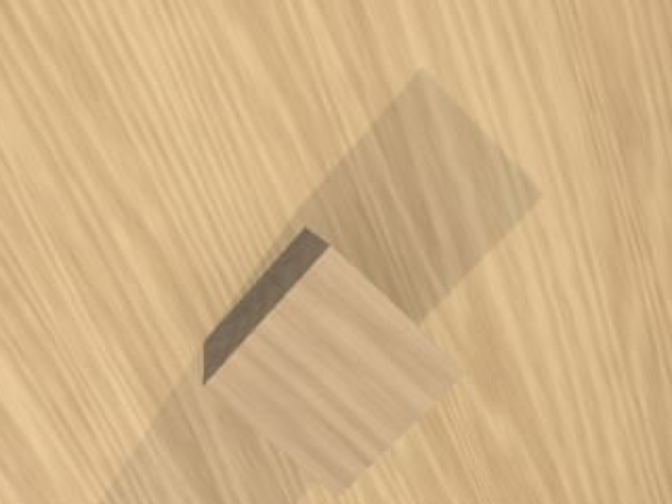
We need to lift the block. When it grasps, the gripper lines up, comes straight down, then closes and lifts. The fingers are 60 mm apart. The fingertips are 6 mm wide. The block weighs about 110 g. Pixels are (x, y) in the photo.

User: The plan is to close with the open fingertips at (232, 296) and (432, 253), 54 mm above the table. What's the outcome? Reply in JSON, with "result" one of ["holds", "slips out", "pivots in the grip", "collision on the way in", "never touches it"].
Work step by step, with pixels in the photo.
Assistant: Way in: clear.
The fingers overlap it by 6 mm from their tips.
They meet a corner or a slope.
That's too steep for friction to hold.
Answer: {"result": "slips out"}
